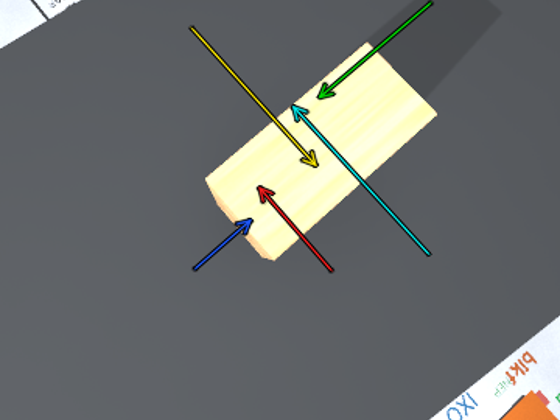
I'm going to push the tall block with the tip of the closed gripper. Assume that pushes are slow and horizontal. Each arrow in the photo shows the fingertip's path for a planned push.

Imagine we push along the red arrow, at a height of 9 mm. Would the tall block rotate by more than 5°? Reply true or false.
true
